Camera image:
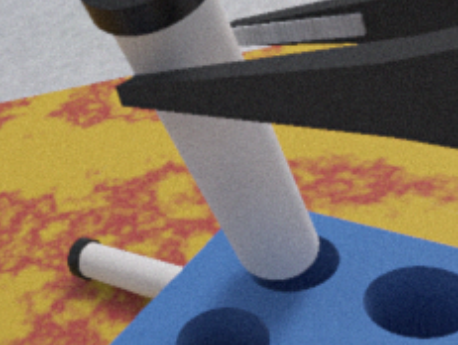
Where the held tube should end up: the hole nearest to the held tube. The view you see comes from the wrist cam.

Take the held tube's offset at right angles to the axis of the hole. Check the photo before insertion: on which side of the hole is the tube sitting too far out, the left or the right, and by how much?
The left, 3 mm

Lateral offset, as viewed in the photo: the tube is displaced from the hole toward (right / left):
Left

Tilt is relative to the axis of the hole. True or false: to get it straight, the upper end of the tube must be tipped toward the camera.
False

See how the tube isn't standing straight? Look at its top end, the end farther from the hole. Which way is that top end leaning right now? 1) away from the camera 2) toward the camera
2

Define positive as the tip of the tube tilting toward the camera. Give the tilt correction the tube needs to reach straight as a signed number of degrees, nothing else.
19

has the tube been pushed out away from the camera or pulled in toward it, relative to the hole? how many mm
pulled in toward the camera, 3 mm

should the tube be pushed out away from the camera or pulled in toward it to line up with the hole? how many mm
pushed out away from the camera, 3 mm

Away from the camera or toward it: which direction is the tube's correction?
Away from the camera.
